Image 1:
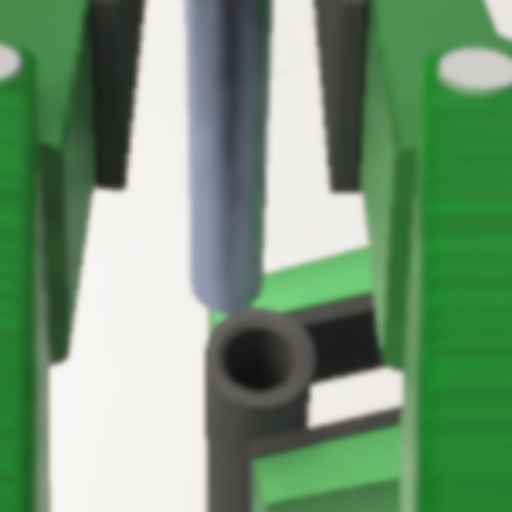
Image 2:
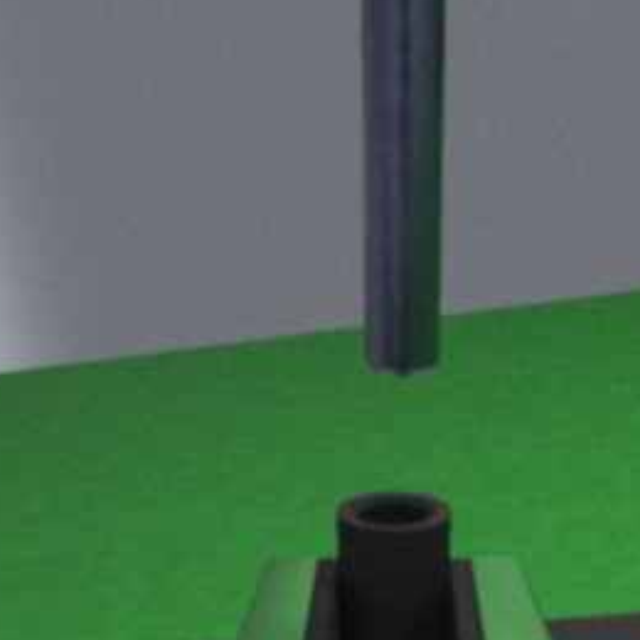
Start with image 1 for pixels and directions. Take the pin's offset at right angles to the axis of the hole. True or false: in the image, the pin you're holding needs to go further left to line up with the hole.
False
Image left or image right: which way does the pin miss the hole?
Image left
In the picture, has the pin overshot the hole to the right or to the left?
It has overshot to the left.
